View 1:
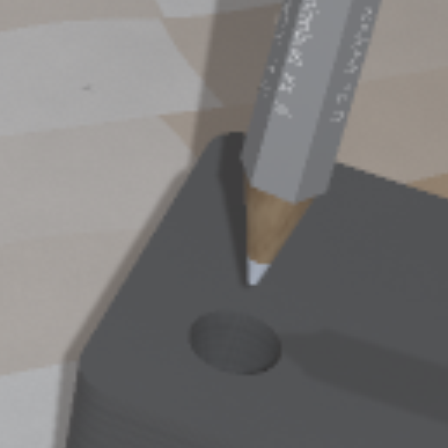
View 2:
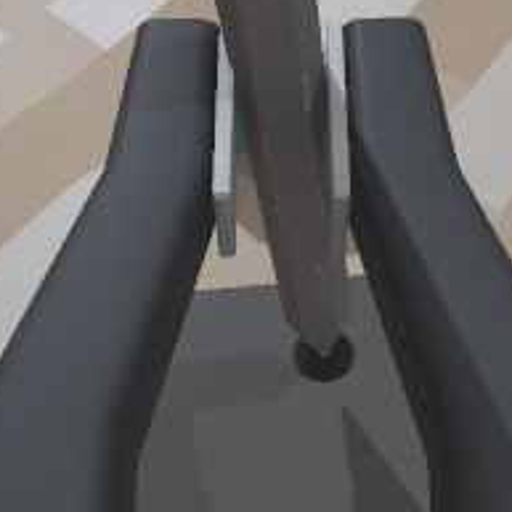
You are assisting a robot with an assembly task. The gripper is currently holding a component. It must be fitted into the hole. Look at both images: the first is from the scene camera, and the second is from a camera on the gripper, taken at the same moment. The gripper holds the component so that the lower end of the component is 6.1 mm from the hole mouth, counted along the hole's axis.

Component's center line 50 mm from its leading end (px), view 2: [297, 191]
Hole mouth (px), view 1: [235, 342]
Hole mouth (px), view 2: [323, 354]

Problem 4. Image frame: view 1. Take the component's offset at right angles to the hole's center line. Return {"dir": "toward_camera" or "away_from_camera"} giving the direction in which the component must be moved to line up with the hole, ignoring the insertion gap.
{"dir": "toward_camera"}

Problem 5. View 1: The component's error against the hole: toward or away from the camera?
Away
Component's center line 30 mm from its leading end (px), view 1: [317, 52]

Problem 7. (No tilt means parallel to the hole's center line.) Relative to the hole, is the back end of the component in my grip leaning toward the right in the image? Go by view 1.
Yes
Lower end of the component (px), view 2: [324, 353]
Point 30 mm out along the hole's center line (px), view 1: [277, 109]
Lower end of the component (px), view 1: [252, 282]
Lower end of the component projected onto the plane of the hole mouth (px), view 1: [244, 328]
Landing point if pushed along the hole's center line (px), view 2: [324, 369]

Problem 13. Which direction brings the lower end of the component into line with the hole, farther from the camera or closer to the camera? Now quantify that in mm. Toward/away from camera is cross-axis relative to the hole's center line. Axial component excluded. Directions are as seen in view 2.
Farther, 2.8 mm
